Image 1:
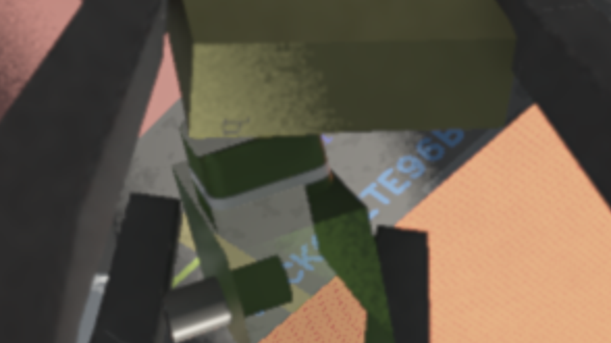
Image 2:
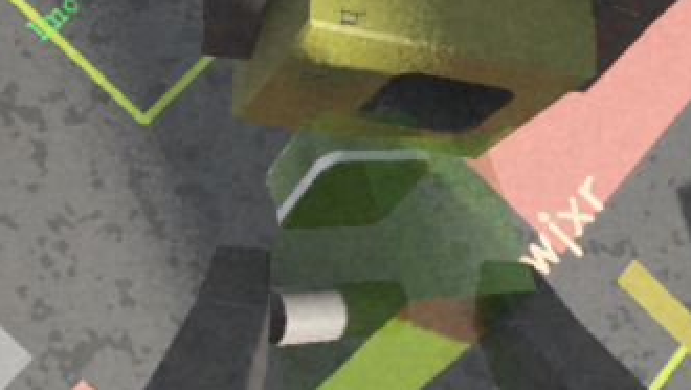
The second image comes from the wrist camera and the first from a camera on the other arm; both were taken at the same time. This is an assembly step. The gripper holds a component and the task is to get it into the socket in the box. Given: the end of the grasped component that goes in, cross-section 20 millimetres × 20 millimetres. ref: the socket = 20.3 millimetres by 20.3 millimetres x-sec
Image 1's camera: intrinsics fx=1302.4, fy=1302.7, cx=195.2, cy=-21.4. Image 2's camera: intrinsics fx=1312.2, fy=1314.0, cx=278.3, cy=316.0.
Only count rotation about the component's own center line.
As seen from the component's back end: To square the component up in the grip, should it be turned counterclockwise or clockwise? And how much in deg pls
counterclockwise, 22°

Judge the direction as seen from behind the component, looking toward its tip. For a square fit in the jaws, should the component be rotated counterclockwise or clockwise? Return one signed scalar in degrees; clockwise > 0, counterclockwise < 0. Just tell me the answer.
-22

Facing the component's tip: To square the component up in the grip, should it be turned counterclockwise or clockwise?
clockwise
